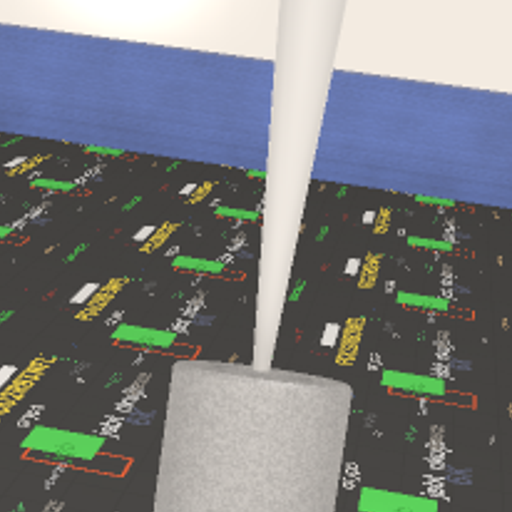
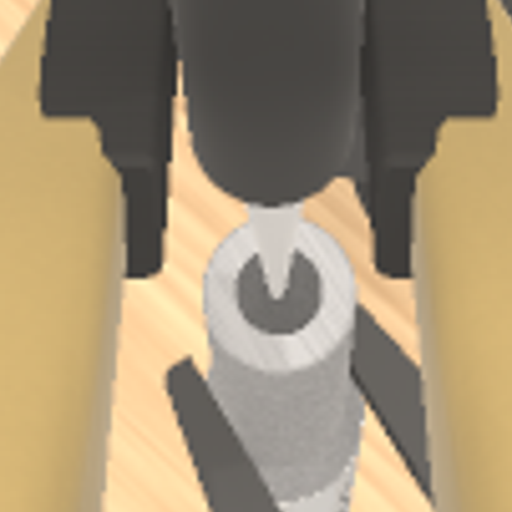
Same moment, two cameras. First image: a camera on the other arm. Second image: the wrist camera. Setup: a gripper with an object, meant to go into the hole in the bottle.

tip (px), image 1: [260, 370]
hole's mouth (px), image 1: [263, 373]
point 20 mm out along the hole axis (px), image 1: [296, 140]
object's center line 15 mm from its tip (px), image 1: [285, 197]
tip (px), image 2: [277, 290]
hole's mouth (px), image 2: [279, 290]
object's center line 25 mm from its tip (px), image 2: [274, 209]
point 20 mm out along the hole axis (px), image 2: [278, 227]
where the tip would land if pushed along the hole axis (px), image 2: [277, 291]
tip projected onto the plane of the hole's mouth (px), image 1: [260, 372]
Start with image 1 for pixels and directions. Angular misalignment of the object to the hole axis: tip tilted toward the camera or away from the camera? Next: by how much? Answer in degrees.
0°
